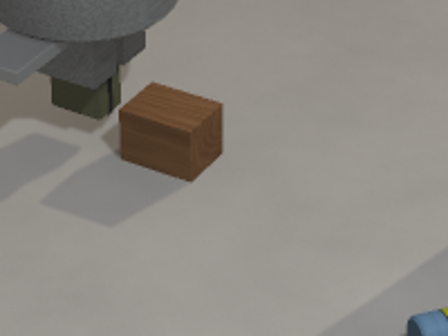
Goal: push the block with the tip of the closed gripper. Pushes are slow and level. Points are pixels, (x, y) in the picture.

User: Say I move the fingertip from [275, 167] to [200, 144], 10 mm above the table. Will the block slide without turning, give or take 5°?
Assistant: Yes
